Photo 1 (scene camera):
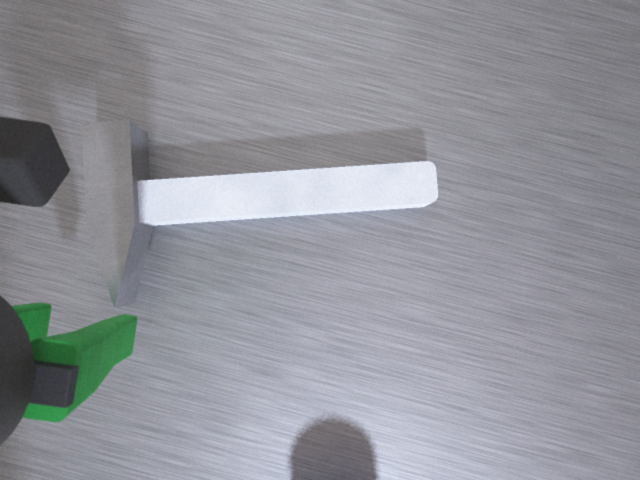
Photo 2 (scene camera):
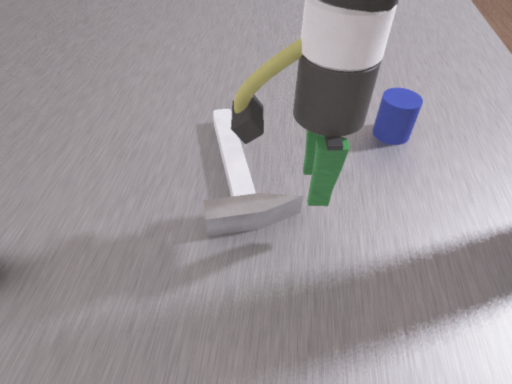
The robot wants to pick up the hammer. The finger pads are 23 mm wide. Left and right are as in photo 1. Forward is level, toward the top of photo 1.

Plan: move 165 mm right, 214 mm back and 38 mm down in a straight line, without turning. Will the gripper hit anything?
Yes.
